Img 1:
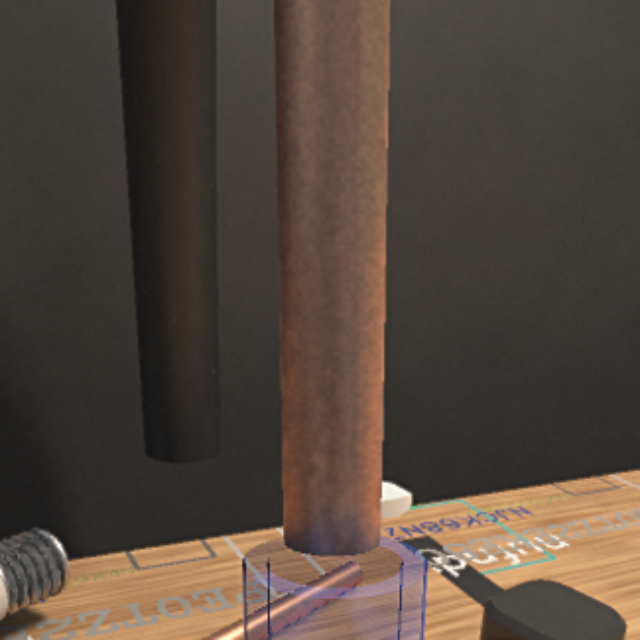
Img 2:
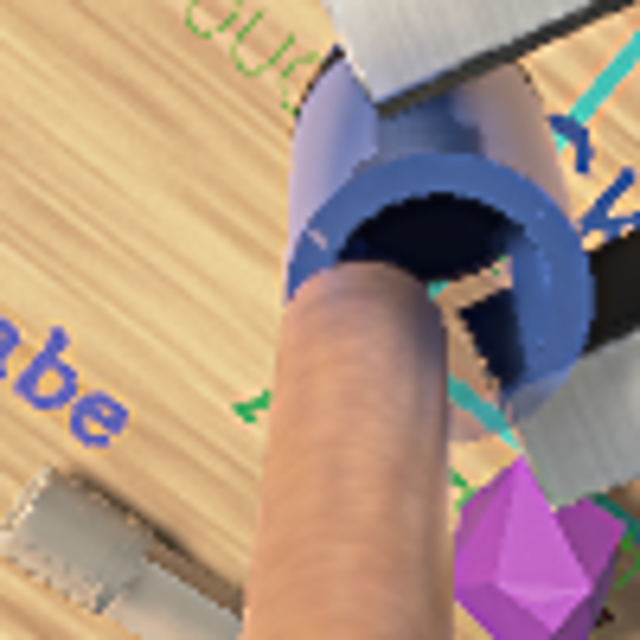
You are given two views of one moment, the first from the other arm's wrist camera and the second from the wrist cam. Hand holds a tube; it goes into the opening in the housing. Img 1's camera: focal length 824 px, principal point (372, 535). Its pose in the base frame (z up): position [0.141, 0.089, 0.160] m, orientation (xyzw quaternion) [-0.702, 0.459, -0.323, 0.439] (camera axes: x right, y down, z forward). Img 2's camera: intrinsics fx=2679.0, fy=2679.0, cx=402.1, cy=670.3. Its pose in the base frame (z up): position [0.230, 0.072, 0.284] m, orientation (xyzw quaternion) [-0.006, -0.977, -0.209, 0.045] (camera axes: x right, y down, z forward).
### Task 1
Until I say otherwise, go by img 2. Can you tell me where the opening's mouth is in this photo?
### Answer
(438, 302)
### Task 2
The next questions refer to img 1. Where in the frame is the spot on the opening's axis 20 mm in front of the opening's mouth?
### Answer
(338, 368)
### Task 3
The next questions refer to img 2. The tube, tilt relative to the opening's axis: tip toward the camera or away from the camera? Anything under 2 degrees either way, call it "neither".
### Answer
neither
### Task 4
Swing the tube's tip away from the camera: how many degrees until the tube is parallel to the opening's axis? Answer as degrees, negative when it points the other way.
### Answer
1
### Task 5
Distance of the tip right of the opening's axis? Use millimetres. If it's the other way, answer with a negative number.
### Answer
-4.9
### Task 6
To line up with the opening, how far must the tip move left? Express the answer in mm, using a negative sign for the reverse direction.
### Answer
-4.9
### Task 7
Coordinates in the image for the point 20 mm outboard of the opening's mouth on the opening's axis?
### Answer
(451, 420)
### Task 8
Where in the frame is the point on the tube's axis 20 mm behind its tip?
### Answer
(356, 472)
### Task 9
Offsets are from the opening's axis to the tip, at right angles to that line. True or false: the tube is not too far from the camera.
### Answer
False
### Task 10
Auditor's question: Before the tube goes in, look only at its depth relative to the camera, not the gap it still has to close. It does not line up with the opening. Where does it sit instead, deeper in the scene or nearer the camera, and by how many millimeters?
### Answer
Deeper in the scene, 2.1 mm
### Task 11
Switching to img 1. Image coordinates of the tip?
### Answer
(332, 540)
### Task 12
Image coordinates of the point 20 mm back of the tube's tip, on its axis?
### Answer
(332, 356)
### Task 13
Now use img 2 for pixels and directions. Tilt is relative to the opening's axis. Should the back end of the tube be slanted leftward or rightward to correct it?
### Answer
It should be slanted rightward.
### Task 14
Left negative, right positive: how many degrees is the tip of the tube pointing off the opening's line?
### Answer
2°
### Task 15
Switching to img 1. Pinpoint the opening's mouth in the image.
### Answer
(335, 561)
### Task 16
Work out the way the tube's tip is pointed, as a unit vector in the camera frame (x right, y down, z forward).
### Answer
[-0.01, 0.96, 0.30]
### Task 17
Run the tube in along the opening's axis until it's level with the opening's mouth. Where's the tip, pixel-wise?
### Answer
(332, 543)
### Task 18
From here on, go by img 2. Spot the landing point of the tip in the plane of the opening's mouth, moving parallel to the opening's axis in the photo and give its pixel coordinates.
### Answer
(363, 339)
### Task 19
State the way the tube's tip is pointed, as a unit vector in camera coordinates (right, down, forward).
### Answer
[0.01, -0.48, 0.88]
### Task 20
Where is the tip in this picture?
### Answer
(363, 341)
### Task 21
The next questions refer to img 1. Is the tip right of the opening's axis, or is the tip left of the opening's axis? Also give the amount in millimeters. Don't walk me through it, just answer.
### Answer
0.3 mm left
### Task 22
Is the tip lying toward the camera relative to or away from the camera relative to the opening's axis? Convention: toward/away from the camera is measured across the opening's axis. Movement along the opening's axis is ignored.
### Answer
away
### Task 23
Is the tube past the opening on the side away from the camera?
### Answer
Yes
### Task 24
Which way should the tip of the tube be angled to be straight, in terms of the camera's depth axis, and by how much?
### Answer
Away from the camera, 2°
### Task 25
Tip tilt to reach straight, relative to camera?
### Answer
2° away from the camera.
